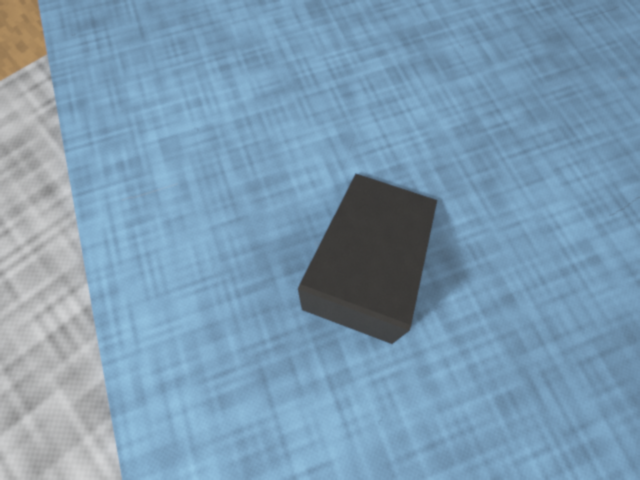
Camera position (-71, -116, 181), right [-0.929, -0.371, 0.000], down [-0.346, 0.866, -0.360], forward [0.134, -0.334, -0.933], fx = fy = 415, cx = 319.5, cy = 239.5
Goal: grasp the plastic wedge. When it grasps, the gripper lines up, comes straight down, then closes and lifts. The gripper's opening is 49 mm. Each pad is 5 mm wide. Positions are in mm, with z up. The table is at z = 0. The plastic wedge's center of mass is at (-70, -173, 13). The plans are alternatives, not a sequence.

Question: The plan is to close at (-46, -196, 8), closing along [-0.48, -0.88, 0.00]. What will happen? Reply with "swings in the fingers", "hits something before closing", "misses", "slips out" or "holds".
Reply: slips out

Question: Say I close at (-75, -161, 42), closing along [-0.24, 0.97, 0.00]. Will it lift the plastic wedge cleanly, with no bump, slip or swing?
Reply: No

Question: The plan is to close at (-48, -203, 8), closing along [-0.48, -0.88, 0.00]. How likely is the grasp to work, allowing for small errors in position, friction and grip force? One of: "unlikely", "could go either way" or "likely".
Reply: unlikely

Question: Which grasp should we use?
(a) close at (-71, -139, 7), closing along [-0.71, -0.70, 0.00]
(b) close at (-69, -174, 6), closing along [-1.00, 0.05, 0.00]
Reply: (b)

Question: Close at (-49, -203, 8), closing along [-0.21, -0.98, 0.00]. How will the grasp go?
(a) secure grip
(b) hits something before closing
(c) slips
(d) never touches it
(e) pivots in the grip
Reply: c

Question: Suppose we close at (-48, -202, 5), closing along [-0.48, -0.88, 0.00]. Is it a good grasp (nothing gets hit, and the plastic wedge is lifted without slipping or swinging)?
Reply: No

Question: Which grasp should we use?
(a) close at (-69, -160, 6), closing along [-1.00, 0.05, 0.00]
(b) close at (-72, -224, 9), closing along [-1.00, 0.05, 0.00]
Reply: (a)

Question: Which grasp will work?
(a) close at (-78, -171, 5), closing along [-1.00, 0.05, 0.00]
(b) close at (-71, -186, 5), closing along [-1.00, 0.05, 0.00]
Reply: (b)
